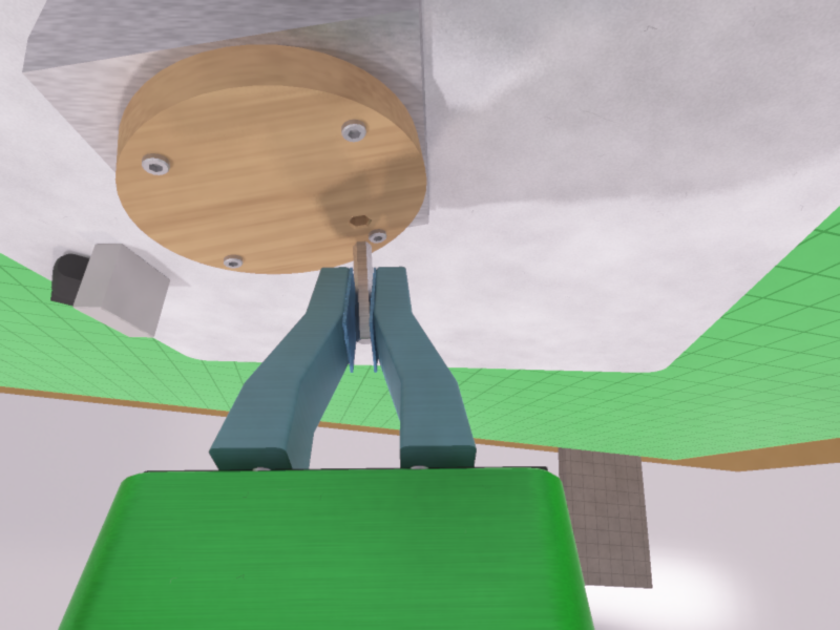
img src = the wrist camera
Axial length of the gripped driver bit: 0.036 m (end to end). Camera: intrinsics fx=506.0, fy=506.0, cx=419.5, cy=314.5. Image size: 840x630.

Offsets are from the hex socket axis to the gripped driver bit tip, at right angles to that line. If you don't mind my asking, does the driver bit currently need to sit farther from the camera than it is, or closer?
closer
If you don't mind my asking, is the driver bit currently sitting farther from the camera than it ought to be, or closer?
farther
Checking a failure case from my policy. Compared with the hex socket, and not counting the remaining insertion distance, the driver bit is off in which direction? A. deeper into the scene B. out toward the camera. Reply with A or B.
A
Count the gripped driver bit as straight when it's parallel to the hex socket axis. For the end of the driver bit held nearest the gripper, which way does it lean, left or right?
left
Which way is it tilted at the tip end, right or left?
right
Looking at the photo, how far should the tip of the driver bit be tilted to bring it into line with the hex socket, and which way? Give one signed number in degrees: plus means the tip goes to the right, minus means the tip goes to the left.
-5°
